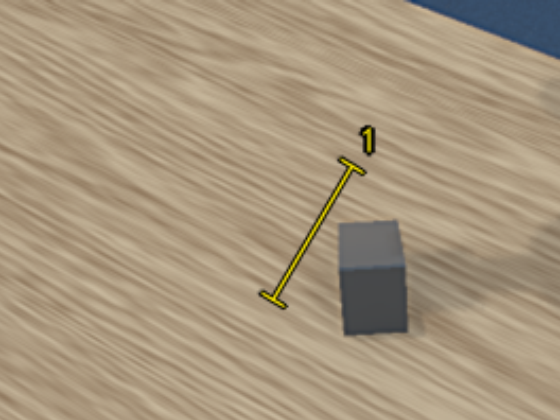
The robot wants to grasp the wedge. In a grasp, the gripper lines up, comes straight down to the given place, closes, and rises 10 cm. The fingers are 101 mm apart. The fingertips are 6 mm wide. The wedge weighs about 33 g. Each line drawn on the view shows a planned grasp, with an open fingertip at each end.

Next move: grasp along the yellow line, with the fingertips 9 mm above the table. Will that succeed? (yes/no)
no
